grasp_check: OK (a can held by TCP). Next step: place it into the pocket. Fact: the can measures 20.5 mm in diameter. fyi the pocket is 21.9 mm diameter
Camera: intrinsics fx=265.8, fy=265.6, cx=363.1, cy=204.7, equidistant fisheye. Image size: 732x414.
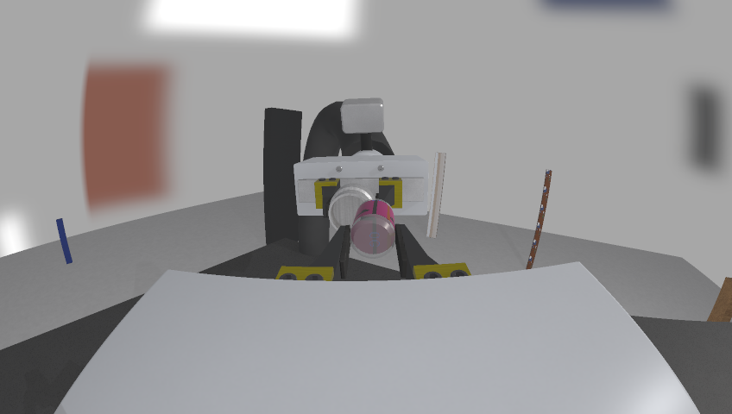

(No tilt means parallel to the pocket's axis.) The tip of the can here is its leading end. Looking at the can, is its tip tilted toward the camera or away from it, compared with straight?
toward

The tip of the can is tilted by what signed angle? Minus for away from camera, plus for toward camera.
+4°

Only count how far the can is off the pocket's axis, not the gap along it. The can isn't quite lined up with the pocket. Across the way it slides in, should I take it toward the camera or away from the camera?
away

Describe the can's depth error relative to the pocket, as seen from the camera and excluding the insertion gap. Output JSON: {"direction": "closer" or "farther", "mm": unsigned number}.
{"direction": "closer", "mm": 3}

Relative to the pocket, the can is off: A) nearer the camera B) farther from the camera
A

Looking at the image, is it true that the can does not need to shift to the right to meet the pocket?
Yes
